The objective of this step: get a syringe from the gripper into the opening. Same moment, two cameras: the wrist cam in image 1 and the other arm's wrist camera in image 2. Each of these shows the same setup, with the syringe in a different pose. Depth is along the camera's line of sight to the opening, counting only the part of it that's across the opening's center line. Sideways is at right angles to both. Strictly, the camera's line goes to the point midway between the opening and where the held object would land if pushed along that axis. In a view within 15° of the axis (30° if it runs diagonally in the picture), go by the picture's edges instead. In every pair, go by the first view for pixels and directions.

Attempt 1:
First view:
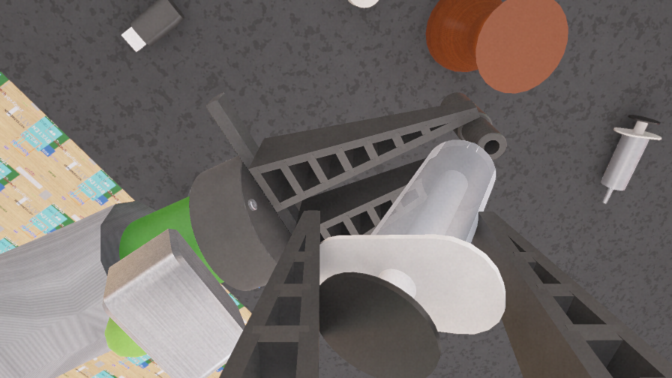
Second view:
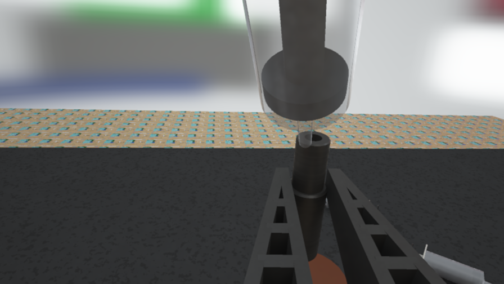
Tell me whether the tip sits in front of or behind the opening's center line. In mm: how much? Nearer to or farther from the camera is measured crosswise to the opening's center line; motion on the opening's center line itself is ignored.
5.7 mm in front
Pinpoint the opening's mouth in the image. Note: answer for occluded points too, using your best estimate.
(491, 147)

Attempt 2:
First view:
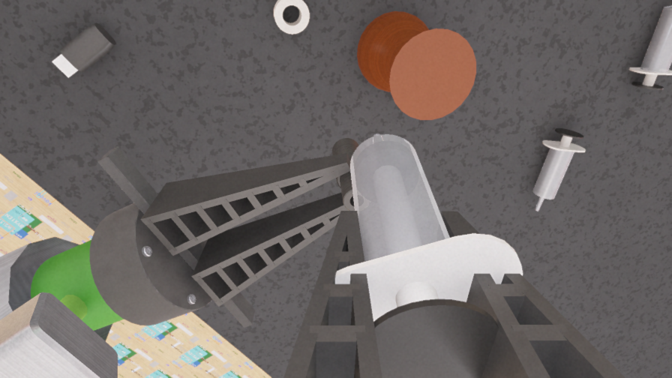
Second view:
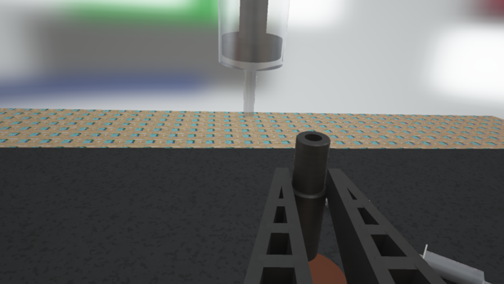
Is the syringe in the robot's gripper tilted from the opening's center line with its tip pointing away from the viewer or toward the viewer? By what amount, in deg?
1.9° toward
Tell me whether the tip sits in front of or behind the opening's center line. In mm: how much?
25.4 mm in front
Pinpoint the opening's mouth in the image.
(356, 200)

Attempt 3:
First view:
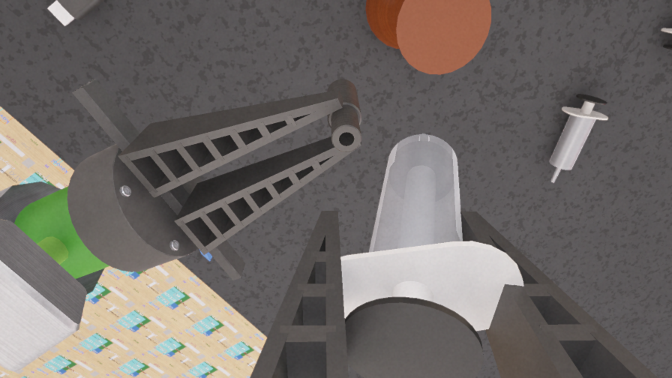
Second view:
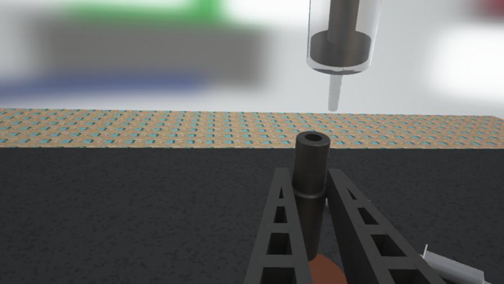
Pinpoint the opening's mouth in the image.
(346, 139)

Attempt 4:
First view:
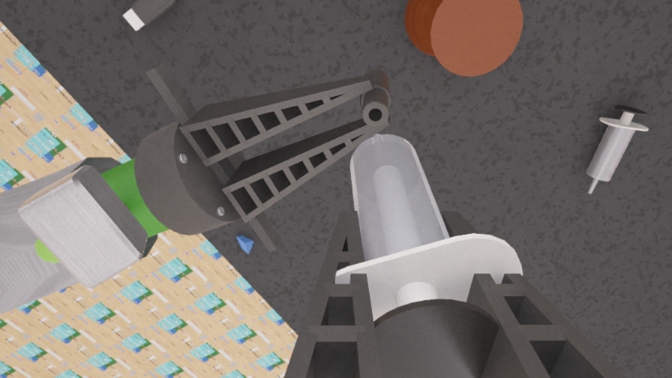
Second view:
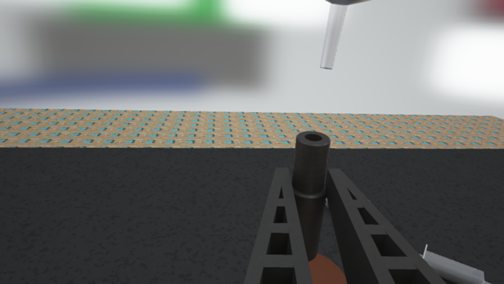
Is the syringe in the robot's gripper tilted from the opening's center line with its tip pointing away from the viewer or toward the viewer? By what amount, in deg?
3.2° toward
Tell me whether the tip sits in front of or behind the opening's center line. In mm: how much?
1.1 mm behind
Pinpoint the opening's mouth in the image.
(375, 114)
